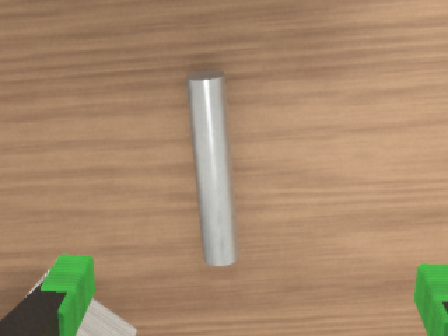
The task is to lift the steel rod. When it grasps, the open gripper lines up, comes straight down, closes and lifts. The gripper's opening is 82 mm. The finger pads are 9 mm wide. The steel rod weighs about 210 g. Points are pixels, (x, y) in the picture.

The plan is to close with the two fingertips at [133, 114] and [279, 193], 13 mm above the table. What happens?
It slips out of the fingers as they lift.
